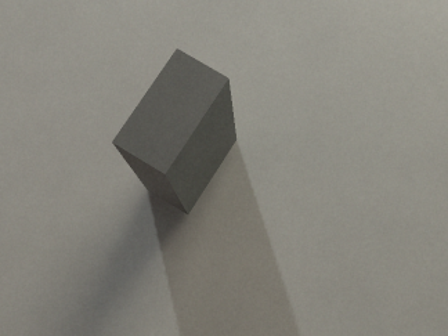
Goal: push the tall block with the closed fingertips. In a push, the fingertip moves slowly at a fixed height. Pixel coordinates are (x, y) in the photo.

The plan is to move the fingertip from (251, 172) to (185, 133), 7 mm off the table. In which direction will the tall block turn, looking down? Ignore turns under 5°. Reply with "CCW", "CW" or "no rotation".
CCW
